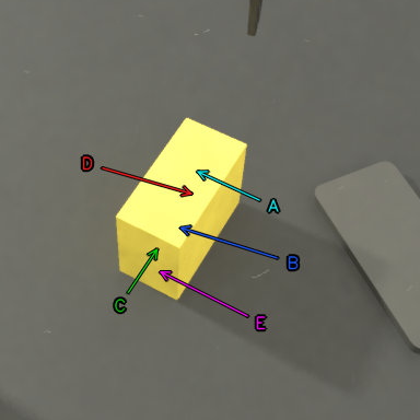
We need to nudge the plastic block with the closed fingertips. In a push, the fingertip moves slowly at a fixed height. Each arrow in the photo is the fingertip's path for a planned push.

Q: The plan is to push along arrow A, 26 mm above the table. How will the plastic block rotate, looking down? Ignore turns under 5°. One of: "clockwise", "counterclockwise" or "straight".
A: counterclockwise

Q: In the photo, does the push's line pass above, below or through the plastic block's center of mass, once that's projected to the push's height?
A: Above it

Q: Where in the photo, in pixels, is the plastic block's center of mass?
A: (181, 208)

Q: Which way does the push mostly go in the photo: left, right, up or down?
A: left

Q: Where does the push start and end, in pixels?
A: From (259, 200) to (198, 171)
